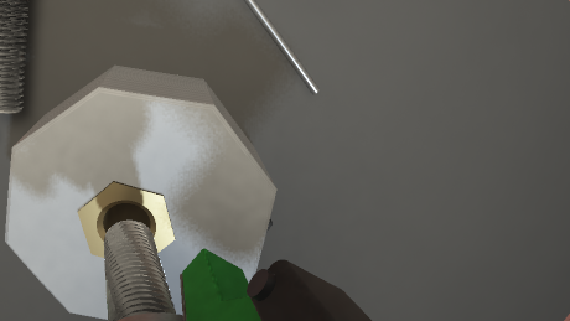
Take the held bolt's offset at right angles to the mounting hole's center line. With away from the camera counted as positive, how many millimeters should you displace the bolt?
4 mm

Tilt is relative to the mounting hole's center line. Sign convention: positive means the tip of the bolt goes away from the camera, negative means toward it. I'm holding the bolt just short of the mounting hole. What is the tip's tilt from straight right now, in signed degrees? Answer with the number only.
5

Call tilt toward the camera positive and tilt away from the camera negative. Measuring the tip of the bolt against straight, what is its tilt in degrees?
-5°

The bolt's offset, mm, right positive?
2 mm

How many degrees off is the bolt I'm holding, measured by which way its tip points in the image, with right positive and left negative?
-8°
